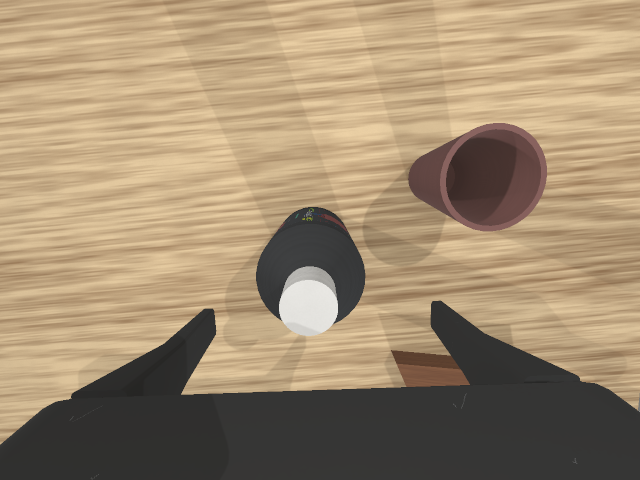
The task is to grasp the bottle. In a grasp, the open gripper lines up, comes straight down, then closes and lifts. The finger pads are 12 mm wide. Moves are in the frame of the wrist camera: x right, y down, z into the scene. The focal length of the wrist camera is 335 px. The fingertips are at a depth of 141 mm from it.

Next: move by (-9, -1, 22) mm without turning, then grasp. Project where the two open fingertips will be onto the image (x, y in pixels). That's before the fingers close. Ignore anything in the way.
(211, 308) and (398, 302)

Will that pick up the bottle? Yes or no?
Yes

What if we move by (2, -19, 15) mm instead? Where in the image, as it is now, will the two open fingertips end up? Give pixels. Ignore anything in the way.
(229, 272) and (424, 266)

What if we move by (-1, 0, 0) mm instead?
(213, 321) and (428, 313)

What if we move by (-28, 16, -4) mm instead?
(143, 363) and (365, 356)

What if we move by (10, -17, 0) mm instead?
(239, 281) and (455, 274)
